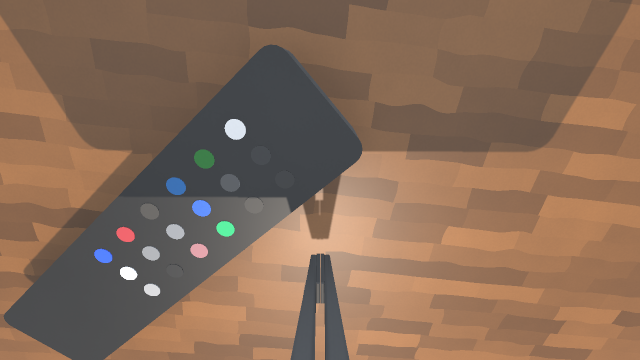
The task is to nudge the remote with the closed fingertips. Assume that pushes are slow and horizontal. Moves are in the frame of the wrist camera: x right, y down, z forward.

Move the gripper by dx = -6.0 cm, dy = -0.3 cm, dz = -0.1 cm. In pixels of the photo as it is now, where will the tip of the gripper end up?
[182, 255]

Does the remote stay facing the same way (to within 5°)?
Yes
